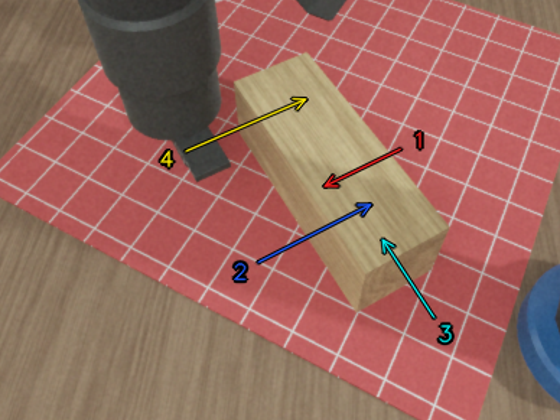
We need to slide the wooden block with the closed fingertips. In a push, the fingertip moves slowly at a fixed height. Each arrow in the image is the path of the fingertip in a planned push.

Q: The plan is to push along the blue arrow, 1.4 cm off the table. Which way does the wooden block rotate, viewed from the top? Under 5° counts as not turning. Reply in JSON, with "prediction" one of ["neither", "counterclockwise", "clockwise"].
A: {"prediction": "counterclockwise"}
